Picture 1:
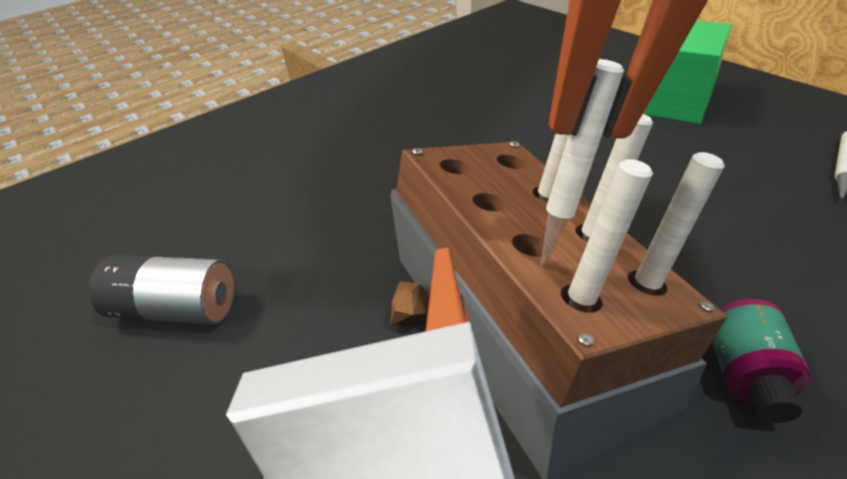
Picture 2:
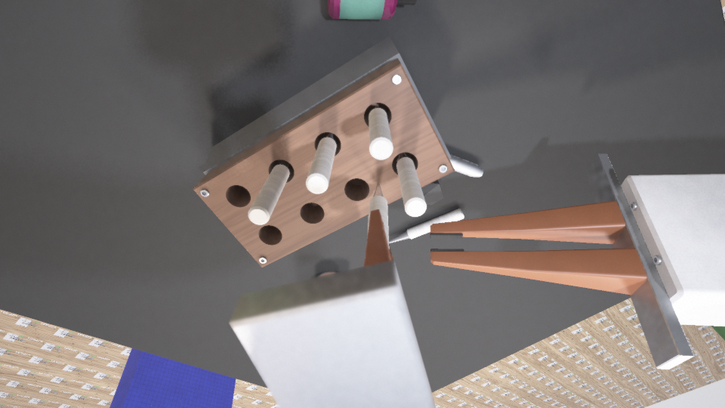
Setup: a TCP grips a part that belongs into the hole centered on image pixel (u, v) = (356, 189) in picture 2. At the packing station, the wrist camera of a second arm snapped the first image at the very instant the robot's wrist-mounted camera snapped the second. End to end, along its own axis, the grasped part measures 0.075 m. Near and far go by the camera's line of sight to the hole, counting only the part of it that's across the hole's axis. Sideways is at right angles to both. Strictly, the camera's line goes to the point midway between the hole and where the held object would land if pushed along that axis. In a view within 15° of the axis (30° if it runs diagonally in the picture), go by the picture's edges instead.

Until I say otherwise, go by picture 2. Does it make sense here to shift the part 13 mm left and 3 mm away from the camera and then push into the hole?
Yes. It's already straight, so go ahead.
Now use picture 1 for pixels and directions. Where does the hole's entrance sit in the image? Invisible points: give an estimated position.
[530, 245]
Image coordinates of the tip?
[542, 265]
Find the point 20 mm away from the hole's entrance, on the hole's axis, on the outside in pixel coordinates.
[544, 201]
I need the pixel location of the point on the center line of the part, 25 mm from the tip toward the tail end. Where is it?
[561, 207]
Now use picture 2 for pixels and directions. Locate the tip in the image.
[378, 184]
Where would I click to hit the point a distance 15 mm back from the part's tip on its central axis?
[378, 196]
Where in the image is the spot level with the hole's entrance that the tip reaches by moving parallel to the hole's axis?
[378, 184]
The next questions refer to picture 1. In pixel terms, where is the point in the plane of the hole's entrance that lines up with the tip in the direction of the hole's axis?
[542, 266]
